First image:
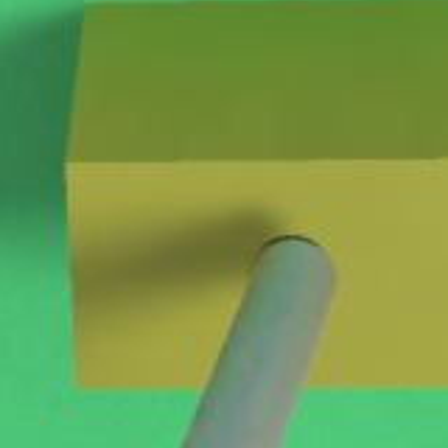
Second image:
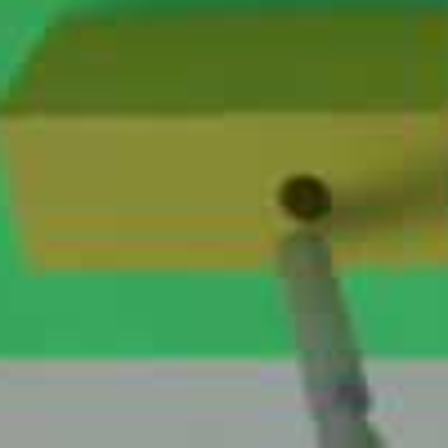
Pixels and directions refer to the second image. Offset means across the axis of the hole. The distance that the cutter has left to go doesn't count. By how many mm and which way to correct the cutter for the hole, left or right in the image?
0.8 mm left
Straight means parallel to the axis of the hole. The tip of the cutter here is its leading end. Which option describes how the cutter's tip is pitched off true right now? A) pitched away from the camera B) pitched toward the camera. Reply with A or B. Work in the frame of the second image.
A
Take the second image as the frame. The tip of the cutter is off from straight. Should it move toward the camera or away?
toward
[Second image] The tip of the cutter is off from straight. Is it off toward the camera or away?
away
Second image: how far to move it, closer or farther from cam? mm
closer, 4.1 mm
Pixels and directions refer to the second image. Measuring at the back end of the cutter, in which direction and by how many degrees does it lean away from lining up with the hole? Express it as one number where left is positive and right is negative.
-12.1°
